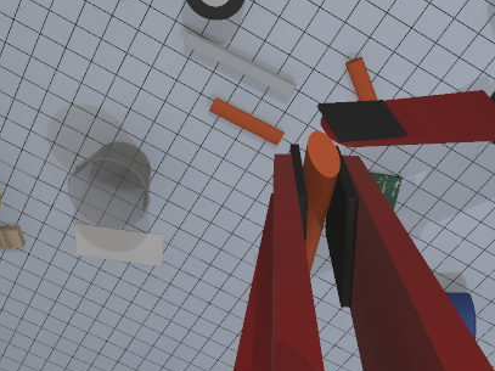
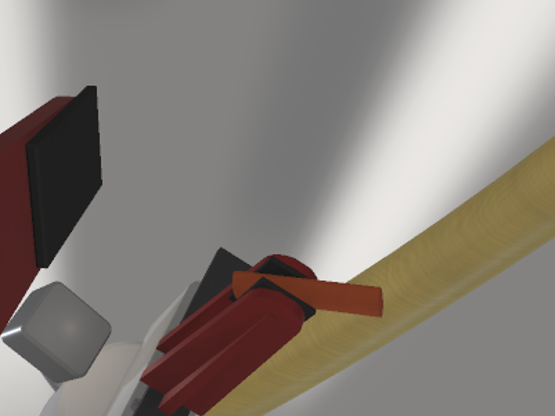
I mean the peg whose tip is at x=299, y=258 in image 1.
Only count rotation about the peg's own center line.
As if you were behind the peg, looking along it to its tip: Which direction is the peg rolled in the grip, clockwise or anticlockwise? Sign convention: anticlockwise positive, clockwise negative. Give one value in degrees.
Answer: 16

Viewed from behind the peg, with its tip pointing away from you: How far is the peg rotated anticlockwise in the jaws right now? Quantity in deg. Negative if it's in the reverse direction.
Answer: 16

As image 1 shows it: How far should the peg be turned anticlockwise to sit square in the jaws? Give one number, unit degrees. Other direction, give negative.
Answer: -16

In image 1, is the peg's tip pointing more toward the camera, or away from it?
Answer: Away

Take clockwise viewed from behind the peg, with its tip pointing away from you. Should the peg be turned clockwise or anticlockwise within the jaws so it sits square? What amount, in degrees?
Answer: Clockwise, 16°
